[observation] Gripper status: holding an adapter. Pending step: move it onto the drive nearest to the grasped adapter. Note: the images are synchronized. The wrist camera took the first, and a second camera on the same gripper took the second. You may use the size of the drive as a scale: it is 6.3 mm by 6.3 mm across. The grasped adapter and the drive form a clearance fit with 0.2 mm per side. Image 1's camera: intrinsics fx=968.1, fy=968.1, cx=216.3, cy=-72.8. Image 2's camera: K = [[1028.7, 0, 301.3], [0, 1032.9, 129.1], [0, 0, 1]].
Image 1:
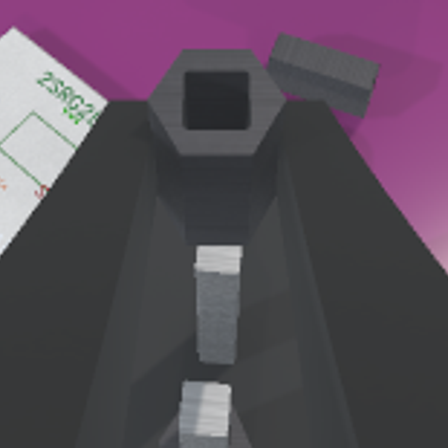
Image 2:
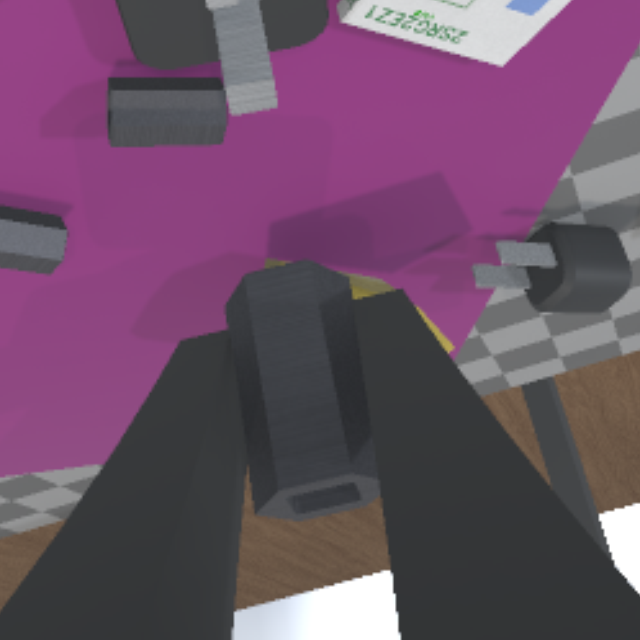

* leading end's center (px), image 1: x=216, y=197
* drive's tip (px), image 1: x=219, y=250
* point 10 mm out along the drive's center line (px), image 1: x=219, y=221
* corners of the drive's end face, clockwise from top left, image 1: x=199, y=227, x=242, y=231, x=239, y=274, x=195, y=270
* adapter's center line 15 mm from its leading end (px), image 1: x=216, y=135
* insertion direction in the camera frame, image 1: [0.00, 0.65, 0.76]
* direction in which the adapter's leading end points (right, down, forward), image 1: [0.00, 0.65, 0.76]
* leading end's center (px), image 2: x=285, y=289
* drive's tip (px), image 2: x=252, y=97
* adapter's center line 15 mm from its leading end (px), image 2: x=310, y=423
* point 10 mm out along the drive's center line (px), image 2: x=263, y=161
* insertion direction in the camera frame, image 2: [-0.17, -0.81, 0.57]
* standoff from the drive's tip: 30.6 mm
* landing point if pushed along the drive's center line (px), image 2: x=246, y=69
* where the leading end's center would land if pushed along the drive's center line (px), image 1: x=216, y=291
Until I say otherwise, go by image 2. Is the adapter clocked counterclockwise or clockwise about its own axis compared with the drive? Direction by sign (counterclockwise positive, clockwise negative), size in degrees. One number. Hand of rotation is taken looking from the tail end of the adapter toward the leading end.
5
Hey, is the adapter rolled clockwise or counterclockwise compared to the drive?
counterclockwise
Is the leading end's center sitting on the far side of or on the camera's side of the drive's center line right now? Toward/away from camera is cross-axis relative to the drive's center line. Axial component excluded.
camera's side
